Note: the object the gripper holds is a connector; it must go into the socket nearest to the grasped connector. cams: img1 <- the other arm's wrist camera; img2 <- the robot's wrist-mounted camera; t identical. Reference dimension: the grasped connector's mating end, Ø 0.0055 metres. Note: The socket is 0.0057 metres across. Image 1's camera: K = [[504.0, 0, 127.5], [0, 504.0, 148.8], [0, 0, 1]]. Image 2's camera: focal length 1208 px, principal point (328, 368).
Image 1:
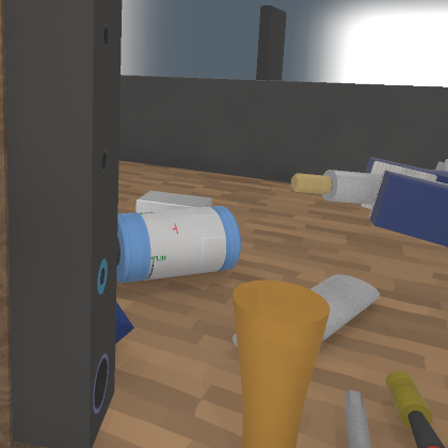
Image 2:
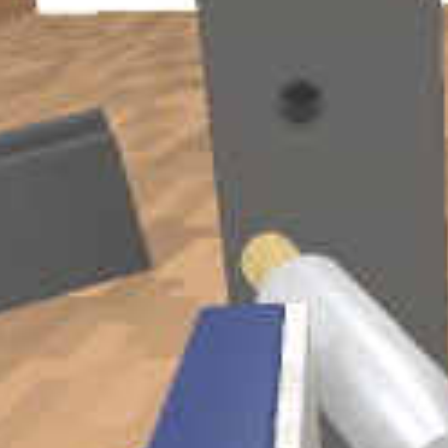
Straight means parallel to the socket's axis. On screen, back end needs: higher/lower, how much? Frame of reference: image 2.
Higher, 4°
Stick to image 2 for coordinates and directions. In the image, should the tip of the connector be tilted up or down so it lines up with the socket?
down
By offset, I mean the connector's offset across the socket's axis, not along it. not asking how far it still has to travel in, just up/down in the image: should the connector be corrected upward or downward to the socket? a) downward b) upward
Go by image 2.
b
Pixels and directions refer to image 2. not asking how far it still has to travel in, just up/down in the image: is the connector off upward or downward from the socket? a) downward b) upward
a
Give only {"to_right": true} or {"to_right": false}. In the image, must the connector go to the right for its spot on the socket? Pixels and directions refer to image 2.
{"to_right": true}
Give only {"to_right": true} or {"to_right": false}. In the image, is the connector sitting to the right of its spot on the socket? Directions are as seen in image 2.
{"to_right": false}
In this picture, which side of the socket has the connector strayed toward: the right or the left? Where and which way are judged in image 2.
It has strayed toward the left.
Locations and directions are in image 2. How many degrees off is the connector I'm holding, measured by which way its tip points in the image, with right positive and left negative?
-21°
